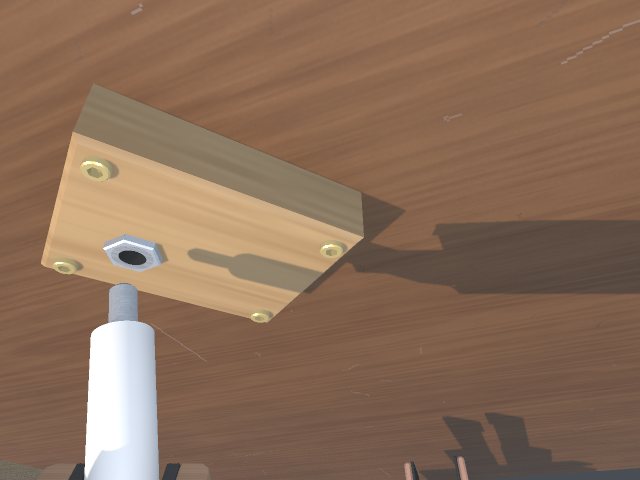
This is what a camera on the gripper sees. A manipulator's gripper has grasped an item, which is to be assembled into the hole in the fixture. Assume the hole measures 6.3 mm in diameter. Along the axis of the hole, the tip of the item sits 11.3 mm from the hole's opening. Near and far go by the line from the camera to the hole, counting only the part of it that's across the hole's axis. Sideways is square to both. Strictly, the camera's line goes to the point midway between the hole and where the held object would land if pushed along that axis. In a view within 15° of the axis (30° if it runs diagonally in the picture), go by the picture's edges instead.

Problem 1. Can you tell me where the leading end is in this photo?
[123, 287]
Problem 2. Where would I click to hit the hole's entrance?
[132, 257]
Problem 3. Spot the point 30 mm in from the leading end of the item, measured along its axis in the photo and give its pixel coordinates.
[122, 432]
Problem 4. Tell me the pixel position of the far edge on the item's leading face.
[122, 292]
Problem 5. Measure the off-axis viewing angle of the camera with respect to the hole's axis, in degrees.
59°
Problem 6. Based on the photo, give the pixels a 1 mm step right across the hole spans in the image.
4.6
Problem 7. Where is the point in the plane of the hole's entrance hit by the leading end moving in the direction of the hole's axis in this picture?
[135, 243]
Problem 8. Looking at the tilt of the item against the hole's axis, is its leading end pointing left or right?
Left
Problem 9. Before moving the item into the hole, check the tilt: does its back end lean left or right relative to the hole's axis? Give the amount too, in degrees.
Right, 12°
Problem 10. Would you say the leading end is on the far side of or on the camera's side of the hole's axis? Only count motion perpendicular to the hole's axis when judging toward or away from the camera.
Camera's side
